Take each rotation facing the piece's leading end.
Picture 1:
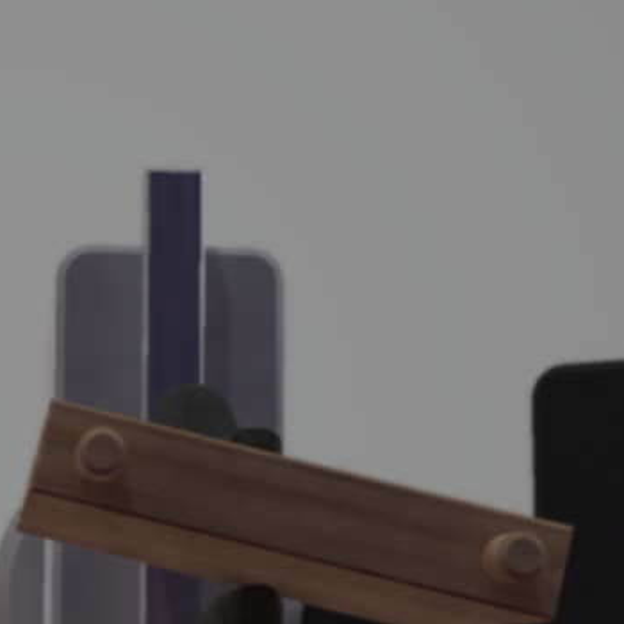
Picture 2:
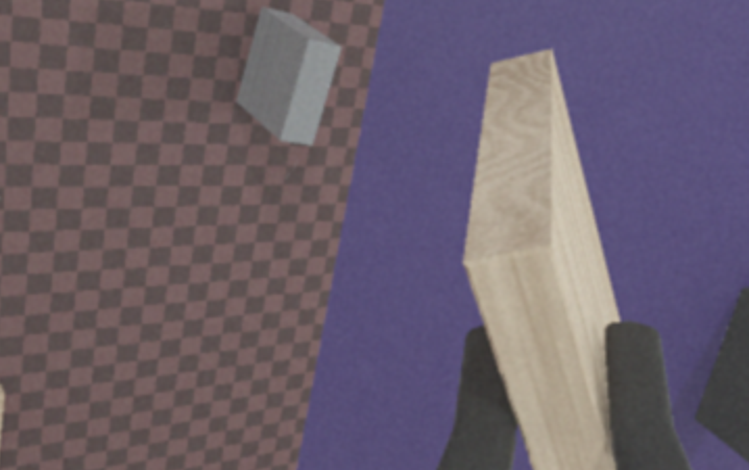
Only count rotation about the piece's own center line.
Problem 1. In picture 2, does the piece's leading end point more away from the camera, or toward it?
Away

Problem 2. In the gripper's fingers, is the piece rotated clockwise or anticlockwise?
Clockwise

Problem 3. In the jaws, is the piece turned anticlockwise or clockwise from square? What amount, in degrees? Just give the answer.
Clockwise, 13°
